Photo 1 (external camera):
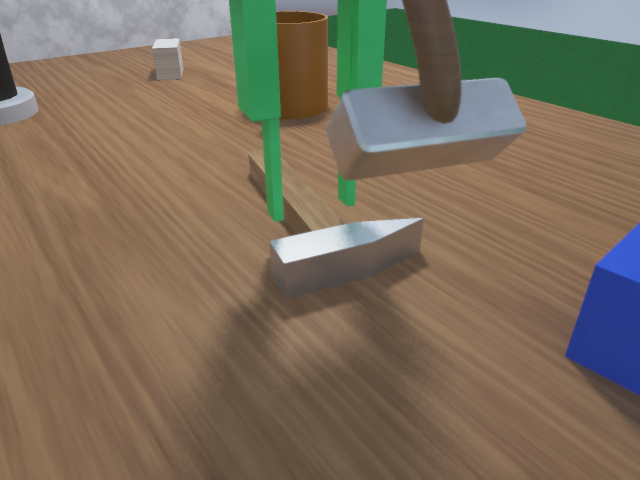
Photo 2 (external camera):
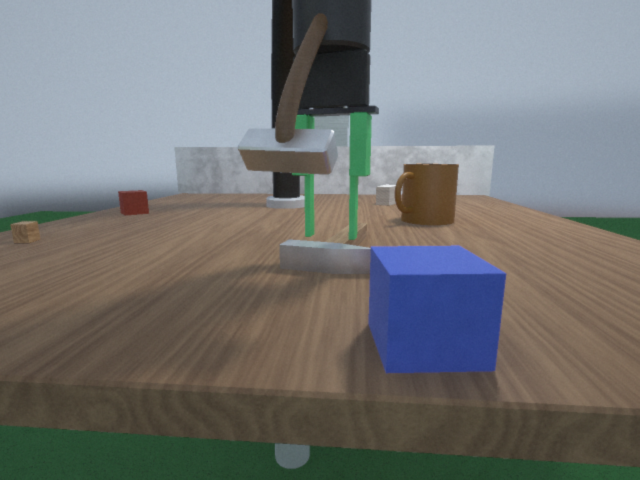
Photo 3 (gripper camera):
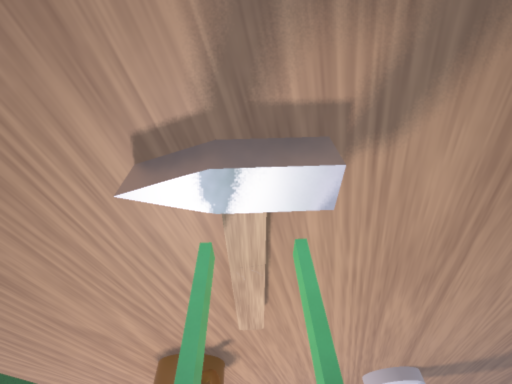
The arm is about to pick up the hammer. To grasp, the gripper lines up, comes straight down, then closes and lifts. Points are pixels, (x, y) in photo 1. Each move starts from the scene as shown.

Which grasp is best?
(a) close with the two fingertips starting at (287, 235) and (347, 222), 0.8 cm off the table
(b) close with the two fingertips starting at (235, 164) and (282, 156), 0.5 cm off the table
(a)

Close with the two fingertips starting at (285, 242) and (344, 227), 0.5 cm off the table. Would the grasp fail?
No.

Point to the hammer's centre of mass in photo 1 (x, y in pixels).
(333, 248)

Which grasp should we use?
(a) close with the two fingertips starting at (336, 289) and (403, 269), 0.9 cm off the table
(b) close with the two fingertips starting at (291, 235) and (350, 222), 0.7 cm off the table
(b)

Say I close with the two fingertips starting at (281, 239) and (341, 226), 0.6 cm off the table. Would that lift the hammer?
Yes.

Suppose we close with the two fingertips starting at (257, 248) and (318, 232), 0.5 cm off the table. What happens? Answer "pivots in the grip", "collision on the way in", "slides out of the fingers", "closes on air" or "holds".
collision on the way in

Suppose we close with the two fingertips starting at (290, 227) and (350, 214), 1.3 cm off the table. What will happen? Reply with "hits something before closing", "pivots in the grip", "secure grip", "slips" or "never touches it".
secure grip

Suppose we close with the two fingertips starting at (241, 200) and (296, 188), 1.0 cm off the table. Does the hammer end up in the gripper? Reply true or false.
false

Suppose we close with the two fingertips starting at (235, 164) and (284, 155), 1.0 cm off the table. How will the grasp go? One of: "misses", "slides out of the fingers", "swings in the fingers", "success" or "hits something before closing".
swings in the fingers
